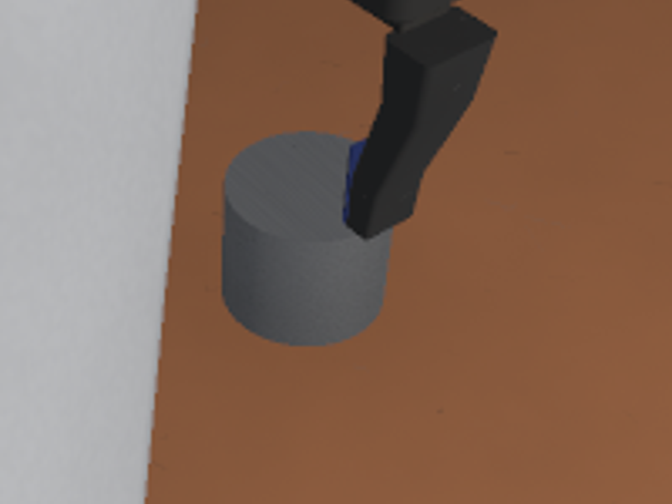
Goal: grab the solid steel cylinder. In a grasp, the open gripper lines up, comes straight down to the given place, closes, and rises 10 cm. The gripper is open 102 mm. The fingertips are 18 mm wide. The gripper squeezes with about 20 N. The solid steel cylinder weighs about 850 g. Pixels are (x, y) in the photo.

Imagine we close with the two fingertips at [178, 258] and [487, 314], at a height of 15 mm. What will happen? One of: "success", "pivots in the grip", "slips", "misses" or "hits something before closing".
success
